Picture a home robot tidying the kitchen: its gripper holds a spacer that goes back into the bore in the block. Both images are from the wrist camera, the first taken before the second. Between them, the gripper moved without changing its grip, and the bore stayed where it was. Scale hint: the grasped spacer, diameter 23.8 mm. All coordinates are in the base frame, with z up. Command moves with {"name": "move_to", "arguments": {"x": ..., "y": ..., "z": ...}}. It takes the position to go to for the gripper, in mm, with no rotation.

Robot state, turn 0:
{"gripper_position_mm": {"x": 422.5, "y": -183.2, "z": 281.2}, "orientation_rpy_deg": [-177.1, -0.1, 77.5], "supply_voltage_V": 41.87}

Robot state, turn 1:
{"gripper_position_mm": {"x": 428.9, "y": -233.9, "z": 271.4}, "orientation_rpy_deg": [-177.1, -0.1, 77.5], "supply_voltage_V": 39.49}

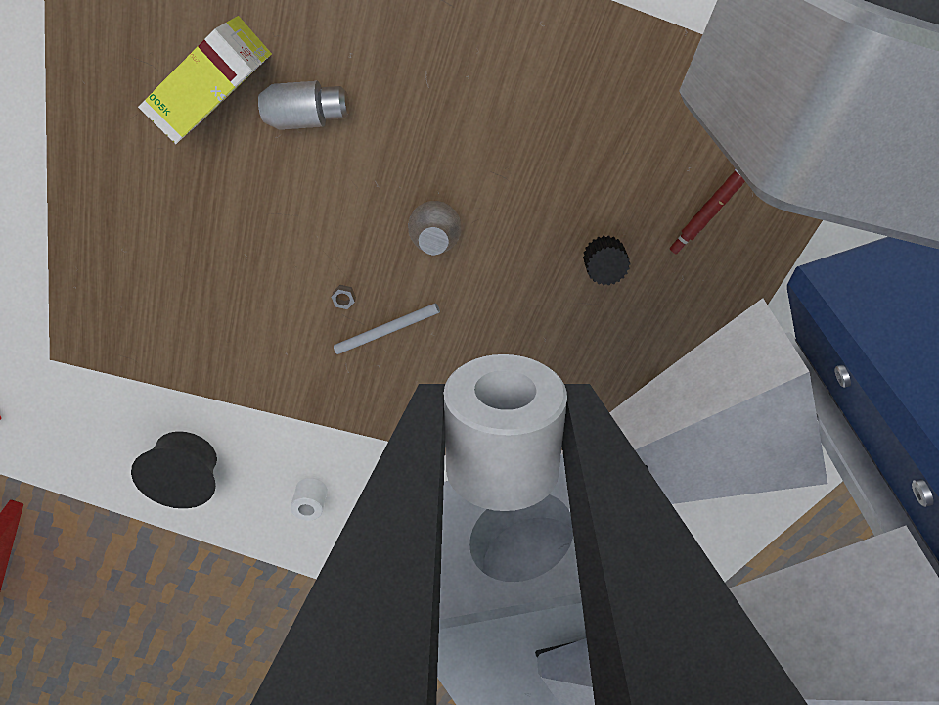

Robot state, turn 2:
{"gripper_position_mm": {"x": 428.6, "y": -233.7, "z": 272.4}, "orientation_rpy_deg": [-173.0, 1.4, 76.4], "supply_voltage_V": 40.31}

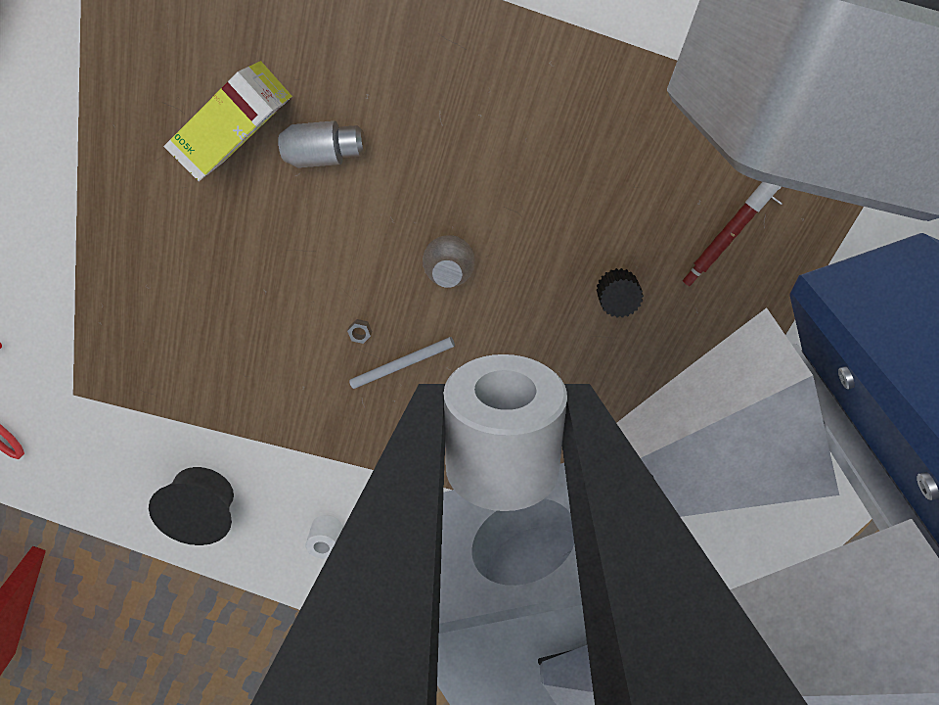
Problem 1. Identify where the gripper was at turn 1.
{"x": 428.9, "y": -233.9, "z": 271.4}
